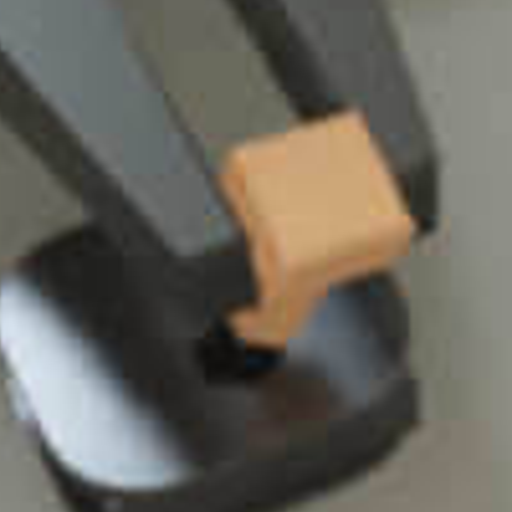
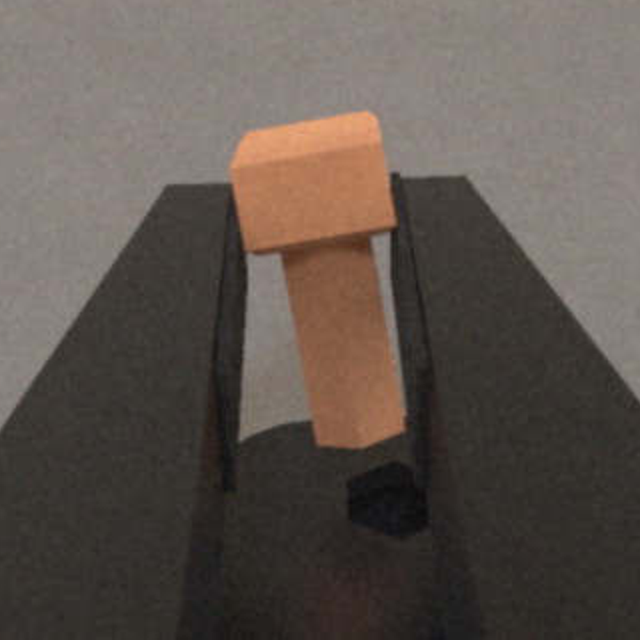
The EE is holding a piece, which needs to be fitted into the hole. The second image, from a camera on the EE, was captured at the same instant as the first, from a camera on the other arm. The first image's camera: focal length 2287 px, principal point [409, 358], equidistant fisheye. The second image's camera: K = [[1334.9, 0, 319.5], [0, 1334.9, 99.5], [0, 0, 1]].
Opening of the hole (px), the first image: [238, 349]
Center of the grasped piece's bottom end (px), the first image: [267, 307]
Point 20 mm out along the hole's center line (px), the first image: [225, 253]
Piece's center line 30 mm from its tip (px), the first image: [319, 198]
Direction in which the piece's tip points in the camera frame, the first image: [-0.25, 0.38, 0.89]
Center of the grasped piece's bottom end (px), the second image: [360, 427]
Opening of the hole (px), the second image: [397, 498]
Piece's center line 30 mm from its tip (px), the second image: [310, 159]
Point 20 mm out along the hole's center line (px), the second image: [396, 348]
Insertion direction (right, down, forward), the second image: [0.03, 0.91, 0.42]
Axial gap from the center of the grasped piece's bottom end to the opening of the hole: 8.6 mm
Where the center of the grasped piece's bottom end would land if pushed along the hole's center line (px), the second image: [361, 490]
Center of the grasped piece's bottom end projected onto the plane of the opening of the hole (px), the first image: [271, 347]
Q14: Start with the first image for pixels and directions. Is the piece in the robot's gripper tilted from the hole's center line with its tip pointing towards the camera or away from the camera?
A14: Away
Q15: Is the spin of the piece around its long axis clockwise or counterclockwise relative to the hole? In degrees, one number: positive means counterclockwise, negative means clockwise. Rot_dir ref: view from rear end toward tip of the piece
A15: 0.0
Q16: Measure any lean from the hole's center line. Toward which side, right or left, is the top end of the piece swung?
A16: right
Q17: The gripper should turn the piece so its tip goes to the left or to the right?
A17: So the tip goes to the right.
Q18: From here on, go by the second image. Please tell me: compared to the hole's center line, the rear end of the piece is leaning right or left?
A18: Left
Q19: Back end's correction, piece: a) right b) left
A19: a
